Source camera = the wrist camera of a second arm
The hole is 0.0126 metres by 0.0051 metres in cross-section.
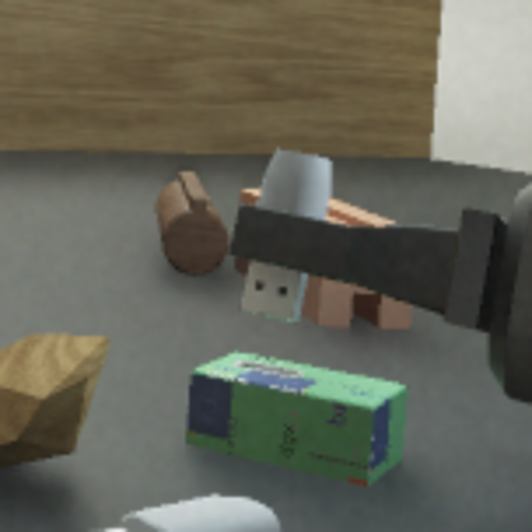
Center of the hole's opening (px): [268, 368]
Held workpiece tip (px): [268, 316]
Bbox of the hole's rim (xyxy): [235, 361, 300, 376]
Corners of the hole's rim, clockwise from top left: [235, 365], [245, 361], [300, 372], [291, 376]
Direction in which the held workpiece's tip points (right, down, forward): [-0.22, 0.95, -0.21]
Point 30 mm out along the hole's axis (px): [279, 225]
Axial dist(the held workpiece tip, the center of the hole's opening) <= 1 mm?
No
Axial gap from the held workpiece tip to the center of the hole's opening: 10.8 mm
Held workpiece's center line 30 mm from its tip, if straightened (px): [280, 174]
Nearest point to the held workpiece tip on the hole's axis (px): [272, 316]
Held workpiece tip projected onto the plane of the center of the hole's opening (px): [264, 368]
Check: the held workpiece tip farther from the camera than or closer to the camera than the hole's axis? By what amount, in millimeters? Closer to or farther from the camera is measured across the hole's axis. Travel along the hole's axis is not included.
Unclear from this view: probably between 10.0 mm closer and 4.0 mm farther. A closer look or another angle would help.
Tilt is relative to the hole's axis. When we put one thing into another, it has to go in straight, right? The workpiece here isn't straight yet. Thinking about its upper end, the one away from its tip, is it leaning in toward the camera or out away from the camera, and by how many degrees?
Out away from the camera, 10 degrees.
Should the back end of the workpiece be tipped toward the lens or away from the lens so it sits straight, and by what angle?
Toward the lens, 10°
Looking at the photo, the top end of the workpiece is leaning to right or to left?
right
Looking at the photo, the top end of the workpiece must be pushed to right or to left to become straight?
left
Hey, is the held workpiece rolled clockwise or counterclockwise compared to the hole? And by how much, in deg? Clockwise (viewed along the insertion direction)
Hard to tell from this view: somewhere between 19 degrees clockwise and 10 degrees counterclockwise. A closer look or another angle would help.
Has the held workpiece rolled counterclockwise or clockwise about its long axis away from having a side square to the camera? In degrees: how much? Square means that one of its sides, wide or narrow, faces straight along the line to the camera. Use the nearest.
Hard to tell from this view: somewhere between 36 degrees clockwise and 6 degrees clockwise. A closer look or another angle would help.
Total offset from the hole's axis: 0.7 mm
